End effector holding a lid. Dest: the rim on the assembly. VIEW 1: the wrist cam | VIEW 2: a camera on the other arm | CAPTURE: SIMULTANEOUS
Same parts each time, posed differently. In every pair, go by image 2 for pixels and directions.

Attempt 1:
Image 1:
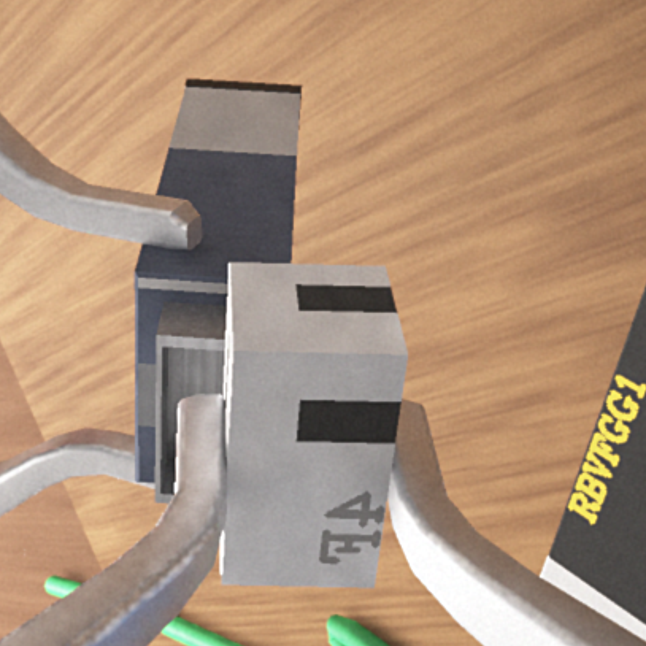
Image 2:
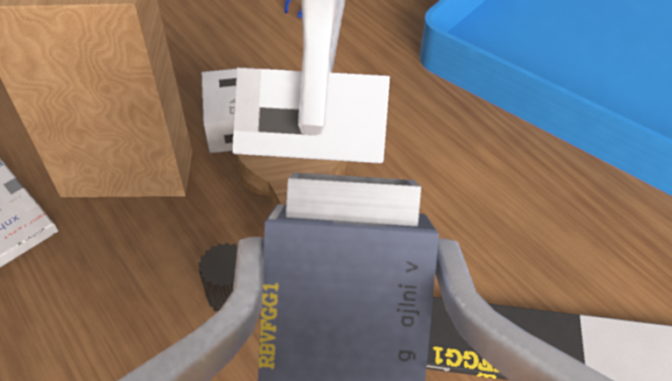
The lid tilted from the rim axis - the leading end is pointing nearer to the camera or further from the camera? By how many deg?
Nearer, 5°

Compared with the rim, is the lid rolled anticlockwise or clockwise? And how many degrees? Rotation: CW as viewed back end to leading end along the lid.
0°

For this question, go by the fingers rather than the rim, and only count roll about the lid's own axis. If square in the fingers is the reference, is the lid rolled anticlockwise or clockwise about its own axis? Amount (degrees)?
0°
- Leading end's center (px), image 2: (309, 158)

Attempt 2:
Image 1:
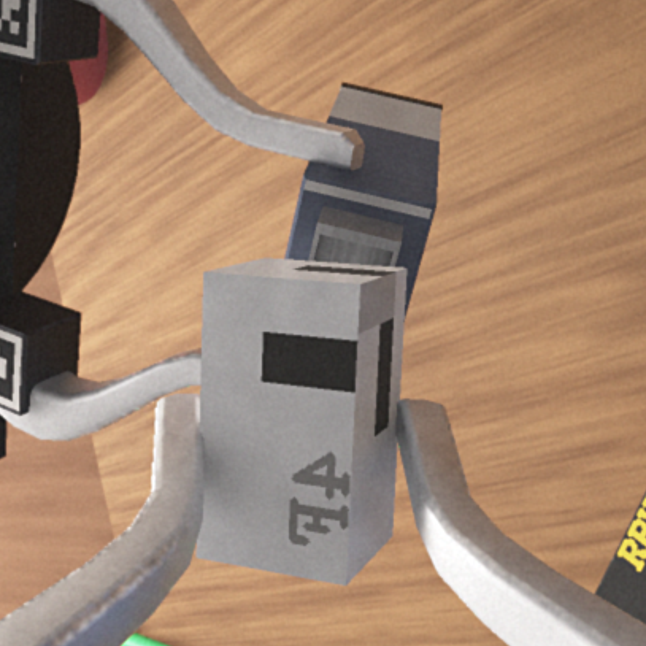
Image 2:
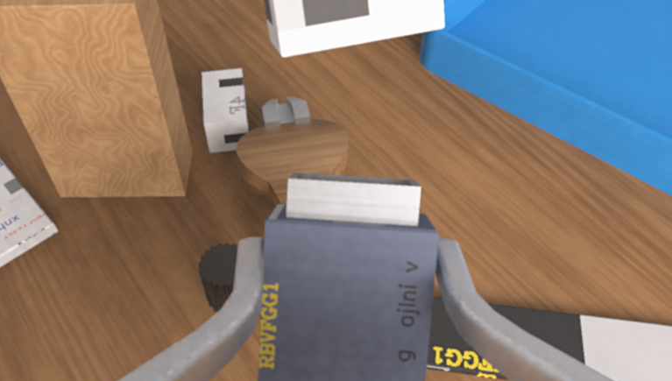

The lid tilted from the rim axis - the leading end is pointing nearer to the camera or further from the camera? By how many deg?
Further, 17°

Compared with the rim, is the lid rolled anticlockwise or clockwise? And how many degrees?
Anticlockwise, 13°

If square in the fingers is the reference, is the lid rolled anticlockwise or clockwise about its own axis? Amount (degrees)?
0°
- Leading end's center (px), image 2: (353, 35)

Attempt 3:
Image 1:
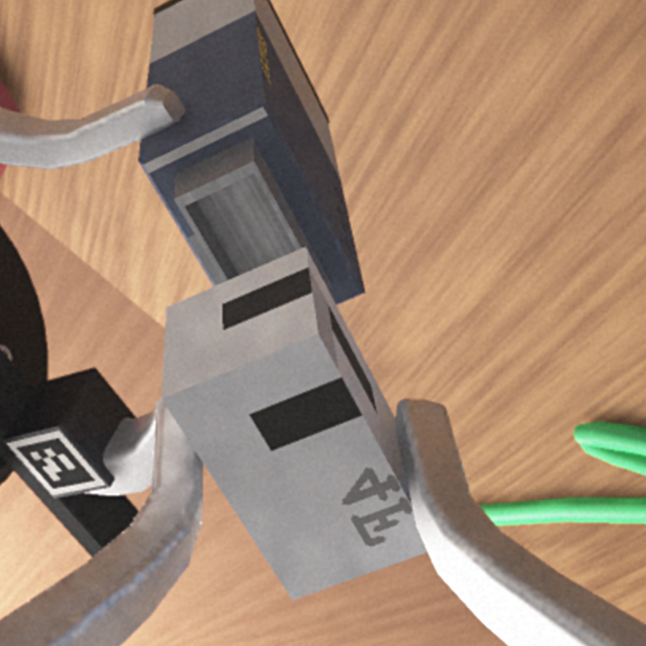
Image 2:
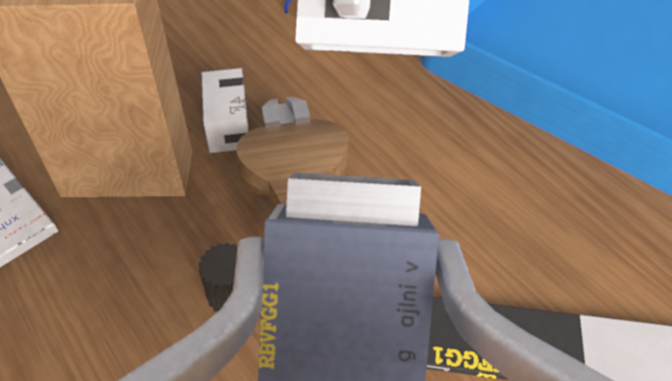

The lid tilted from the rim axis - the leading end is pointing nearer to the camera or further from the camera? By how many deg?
0°

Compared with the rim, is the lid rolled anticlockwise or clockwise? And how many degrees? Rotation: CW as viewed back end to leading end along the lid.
Clockwise, 1°

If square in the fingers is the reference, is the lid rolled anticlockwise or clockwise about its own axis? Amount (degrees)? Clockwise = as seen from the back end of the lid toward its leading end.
Anticlockwise, 29°
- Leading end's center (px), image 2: (377, 50)

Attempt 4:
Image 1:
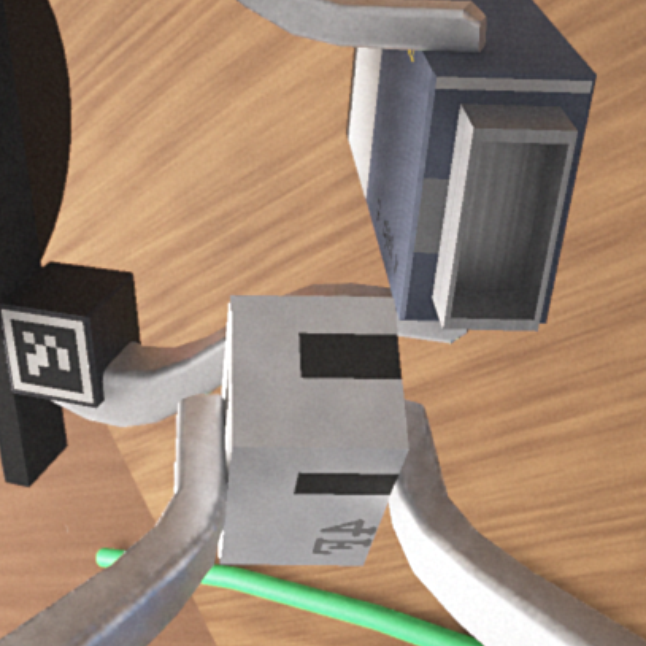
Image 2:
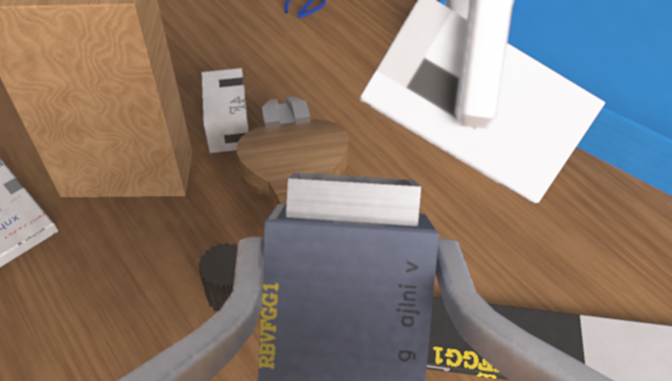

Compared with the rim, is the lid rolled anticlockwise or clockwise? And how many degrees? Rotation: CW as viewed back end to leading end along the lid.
0°

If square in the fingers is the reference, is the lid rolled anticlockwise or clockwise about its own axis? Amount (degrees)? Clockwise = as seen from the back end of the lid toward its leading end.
0°
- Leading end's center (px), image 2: (441, 147)
